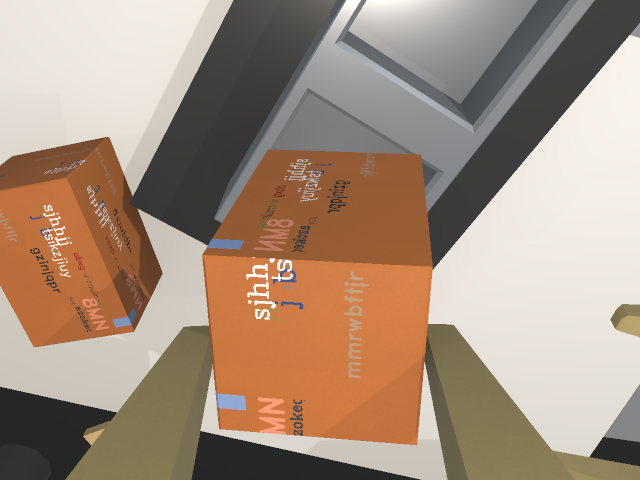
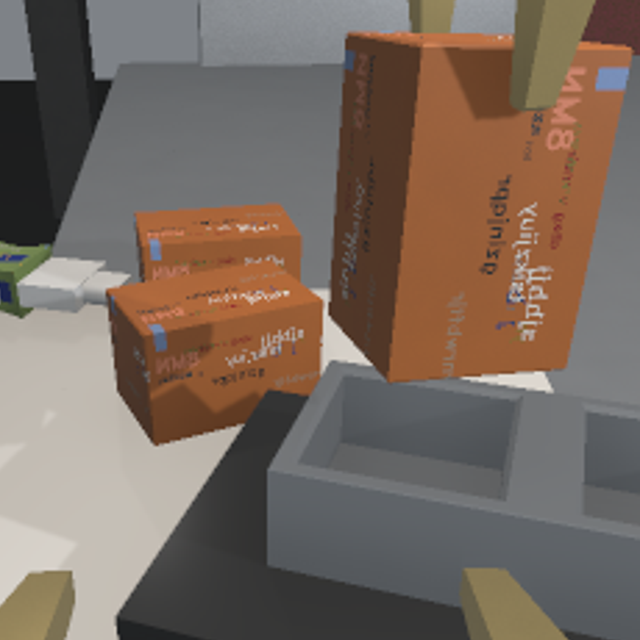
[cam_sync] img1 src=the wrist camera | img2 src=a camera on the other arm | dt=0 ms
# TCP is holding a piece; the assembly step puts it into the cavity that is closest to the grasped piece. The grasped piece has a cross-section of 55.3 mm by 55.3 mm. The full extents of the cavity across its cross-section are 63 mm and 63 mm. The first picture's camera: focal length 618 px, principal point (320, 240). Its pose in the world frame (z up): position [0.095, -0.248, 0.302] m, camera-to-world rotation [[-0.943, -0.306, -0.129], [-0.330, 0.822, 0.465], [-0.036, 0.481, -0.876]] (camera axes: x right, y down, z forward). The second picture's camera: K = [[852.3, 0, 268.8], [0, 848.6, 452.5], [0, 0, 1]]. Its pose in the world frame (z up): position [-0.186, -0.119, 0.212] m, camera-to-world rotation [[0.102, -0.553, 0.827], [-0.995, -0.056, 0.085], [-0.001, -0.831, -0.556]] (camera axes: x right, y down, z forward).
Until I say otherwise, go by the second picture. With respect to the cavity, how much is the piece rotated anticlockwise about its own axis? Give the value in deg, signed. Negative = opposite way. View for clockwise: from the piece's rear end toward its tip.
32
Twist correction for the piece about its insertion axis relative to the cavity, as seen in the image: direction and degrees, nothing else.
clockwise 32°
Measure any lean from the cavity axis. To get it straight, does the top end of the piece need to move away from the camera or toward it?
Toward
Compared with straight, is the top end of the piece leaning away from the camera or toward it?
Away
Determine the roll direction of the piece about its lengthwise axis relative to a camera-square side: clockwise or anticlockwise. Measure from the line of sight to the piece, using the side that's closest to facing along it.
anticlockwise
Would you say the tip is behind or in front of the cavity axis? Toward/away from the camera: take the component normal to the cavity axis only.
in front
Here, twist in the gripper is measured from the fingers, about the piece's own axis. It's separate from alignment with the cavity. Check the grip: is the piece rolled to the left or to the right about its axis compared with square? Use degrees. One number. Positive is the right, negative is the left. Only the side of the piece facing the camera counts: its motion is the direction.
0
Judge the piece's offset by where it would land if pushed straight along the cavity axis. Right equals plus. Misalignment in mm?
5 mm
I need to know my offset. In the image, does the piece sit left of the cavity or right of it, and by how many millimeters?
Right of it, 5 mm
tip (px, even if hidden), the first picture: (342, 221)
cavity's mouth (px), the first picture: (334, 194)
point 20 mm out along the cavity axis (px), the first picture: (333, 215)
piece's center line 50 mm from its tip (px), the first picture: (329, 287)
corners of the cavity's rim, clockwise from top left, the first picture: (309, 94), (437, 173), (355, 280), (235, 214)
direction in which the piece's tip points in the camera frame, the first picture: [0.11, -0.44, 0.89]
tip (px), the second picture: (439, 342)
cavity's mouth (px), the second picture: (413, 425)
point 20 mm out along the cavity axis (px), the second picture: (419, 373)
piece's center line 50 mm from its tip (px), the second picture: (460, 177)
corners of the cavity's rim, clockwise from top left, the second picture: (344, 370), (517, 395), (499, 496), (296, 459)
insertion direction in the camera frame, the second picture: [0.00, 0.83, 0.56]
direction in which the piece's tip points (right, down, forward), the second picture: [-0.03, 0.88, 0.48]
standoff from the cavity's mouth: 33 mm
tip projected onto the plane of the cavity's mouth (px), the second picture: (428, 430)
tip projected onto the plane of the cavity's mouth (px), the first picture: (343, 186)
